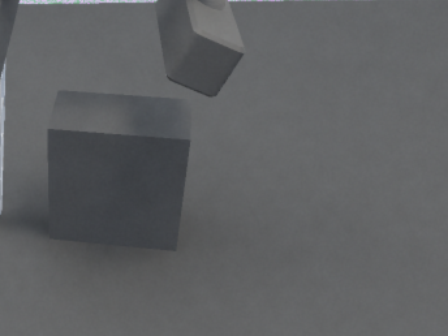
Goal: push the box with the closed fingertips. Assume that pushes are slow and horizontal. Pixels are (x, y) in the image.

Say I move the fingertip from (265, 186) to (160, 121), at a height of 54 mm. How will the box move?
It slides, and turns counterclockwise by about 20° (seen from above).
